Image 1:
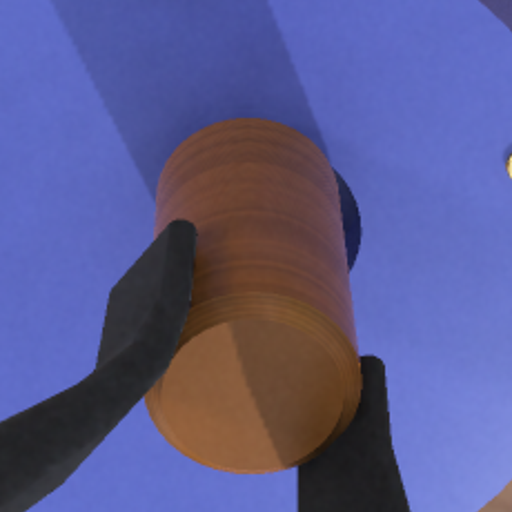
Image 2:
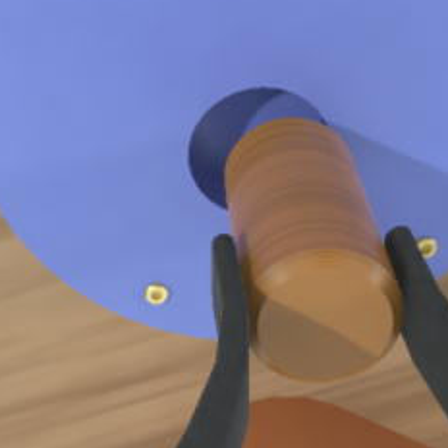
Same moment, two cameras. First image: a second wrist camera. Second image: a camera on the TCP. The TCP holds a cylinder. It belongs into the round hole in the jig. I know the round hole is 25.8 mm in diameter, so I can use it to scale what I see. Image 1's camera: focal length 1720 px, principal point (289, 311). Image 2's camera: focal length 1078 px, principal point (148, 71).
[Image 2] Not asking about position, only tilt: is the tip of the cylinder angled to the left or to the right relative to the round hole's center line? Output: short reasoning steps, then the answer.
Tip at (287, 170)
30 mm back along its center line: (309, 262)
If it were straight, that would be at (318, 263)
The difference has a component of 8.5 px to the left
At about 6.55 px/mm, that's 8.5 / 6.55 = 1.3 mm
Its tail end leans asin(1.3 / 30) = 2° that way, so its tip points to the right
Answer: Right
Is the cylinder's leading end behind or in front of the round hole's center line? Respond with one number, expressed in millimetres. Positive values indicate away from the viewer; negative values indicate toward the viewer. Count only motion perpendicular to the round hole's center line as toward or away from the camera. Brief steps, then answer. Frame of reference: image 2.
Image 2: tip at (287, 170), round hole at (260, 153)
Image 1: tip at (247, 193), round hole at (261, 232)
Let g be the gap along the axis, d the offset away from image 2's camera, and s the offset to the right in image 2
s ≈ 3.8 mm
In image 2 it looks 4.3 mm out along the axis: 0.48 g + 0.88 d - 0.02 s = 4.3
In image 1 it looks -4.8 mm out along the axis: 0.45 g - 0.83 d - 0.32 s = -4.8
Solving: g = 0.6 mm, d = 4.6 mm
Answer: 4.6
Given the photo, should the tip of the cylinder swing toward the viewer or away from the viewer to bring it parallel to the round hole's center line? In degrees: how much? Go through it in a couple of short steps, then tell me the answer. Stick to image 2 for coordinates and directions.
If it were straight, the cylinder would be seen about 30° from end-on
It's seen about 29° from end-on
Its tail end leans 30 - 29 = 1° toward the viewer, so its tip points away from the viewer
Answer: Toward, 1 degree
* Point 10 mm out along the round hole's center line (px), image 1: (260, 268)
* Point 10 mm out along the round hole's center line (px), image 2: (268, 180)
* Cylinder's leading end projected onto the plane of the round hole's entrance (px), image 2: (287, 168)
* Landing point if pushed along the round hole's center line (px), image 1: (247, 191)
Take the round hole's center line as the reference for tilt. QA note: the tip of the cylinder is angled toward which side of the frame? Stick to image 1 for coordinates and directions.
Left
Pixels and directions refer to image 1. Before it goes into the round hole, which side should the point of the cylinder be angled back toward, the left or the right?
It should be angled back toward the right.
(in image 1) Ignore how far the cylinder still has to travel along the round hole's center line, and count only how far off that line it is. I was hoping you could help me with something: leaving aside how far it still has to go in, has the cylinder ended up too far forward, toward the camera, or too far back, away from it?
forward
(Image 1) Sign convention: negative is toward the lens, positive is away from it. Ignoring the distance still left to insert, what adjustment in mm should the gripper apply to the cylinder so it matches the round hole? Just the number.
5.7
